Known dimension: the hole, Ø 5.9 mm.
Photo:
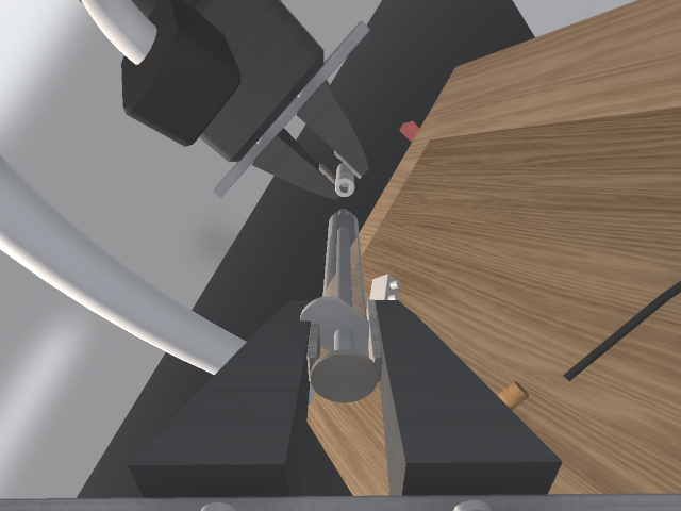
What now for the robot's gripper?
It's lined up and straight, so guide it straight in.

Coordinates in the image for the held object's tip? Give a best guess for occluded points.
[343, 212]

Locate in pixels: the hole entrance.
[344, 187]

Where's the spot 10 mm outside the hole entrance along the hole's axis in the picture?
[344, 193]

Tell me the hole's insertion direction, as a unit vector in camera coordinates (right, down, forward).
[0.01, -0.47, 0.88]

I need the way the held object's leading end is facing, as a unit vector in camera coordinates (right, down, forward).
[0.00, -0.48, 0.88]

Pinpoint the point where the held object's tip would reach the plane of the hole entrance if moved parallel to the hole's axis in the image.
[344, 188]

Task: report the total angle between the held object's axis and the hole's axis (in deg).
1.2
